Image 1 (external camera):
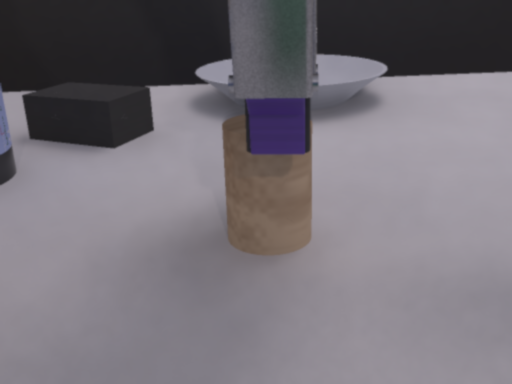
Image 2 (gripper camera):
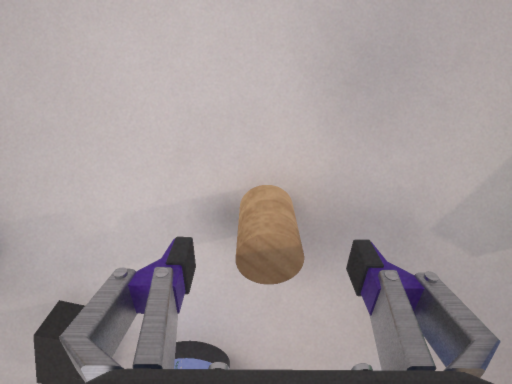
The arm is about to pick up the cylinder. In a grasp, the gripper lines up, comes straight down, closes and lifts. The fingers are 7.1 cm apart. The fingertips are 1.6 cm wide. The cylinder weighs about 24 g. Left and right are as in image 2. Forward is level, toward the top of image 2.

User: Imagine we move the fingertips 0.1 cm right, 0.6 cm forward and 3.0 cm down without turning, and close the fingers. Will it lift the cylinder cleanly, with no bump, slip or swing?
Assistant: Yes.

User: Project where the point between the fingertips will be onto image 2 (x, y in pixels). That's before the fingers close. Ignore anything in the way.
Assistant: (271, 208)

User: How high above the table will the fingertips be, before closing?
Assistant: 1.9 cm
